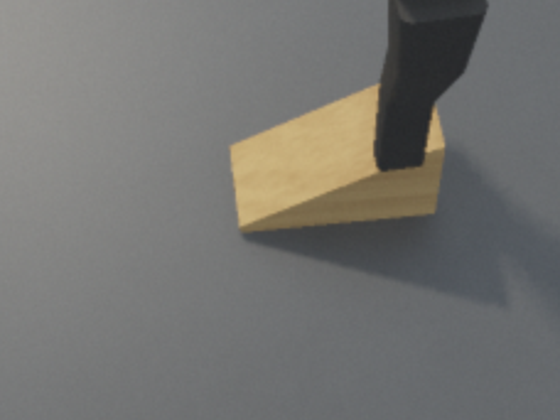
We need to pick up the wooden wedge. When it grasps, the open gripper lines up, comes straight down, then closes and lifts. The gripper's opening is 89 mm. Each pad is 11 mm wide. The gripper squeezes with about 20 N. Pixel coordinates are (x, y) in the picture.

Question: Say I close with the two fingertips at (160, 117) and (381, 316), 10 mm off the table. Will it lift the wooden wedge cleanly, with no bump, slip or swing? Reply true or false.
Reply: false
